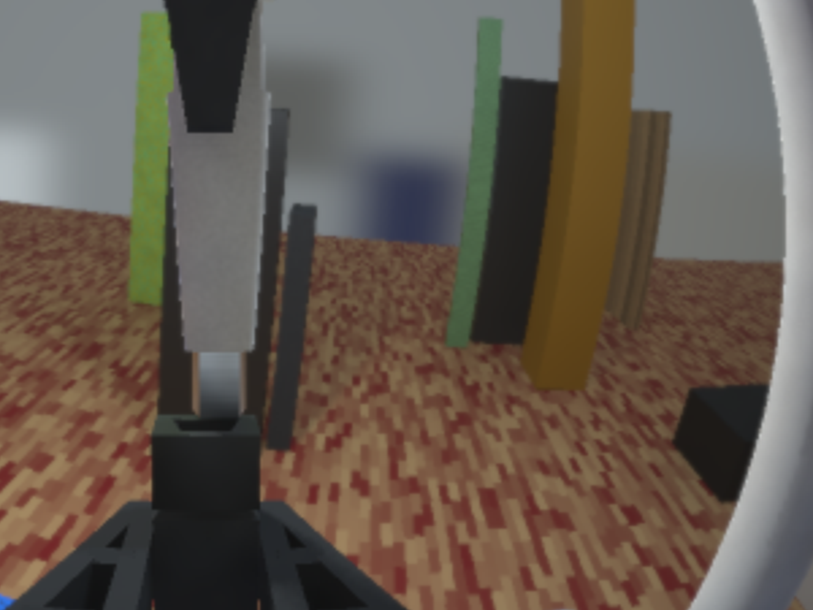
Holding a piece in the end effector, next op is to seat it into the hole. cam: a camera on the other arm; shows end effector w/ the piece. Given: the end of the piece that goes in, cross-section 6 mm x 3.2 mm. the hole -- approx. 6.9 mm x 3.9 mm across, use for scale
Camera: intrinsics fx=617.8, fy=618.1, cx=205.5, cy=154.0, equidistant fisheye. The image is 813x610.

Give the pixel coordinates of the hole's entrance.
(205, 425)
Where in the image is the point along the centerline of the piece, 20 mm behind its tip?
(219, 240)
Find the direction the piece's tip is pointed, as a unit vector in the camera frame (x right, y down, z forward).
[0.00, 0.99, -0.15]
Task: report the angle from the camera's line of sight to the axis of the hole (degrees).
74°
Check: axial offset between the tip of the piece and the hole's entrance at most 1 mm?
yes
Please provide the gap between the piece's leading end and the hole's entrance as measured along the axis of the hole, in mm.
0.4 mm
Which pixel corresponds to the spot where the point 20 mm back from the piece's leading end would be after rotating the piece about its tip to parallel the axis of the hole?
(219, 240)
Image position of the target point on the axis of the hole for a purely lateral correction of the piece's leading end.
(205, 421)
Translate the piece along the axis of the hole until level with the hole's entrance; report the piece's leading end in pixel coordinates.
(219, 418)
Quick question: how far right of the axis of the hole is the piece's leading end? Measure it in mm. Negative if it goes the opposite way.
1.4
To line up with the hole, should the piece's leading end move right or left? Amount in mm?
left, 1.4 mm
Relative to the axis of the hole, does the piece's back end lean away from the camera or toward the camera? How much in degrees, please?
0°
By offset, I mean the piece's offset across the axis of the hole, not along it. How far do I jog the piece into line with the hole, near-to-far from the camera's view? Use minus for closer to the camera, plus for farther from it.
-2.7 mm
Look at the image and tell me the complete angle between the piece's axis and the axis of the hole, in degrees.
0°
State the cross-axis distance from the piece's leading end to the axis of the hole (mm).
3.1 mm
